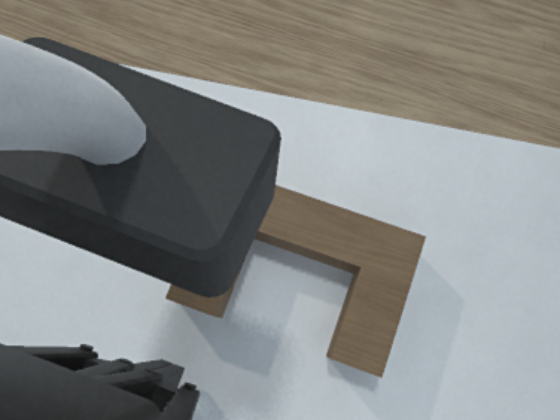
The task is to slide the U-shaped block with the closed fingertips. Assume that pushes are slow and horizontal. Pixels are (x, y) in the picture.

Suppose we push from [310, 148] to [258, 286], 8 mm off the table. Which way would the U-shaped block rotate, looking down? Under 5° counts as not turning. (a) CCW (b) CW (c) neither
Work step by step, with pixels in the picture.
In the picture, it goes mostly down.
The center of mass is at [301, 258].
The push's line passes left of the center of mass.
Pushing down, left of the center of mass, turns it counterclockwise.
Answer: a
